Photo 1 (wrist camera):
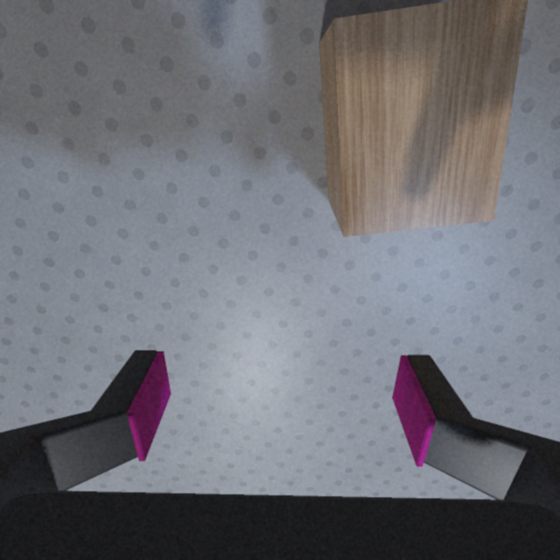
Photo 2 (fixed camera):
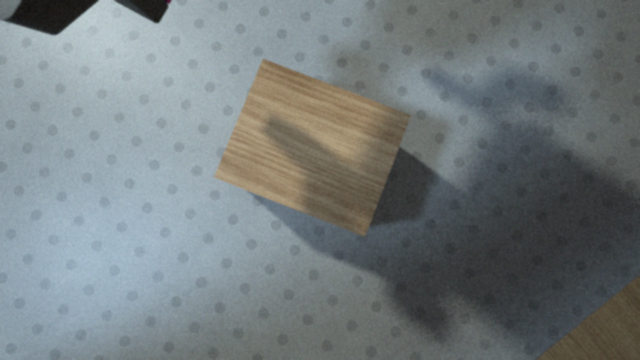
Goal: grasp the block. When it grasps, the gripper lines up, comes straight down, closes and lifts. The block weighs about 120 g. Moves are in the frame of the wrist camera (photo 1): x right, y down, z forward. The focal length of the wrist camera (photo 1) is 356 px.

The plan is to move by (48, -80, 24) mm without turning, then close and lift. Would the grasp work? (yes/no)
yes

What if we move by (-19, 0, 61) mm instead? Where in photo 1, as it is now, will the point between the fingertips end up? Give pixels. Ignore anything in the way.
(240, 339)

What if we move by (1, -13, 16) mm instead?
(283, 321)
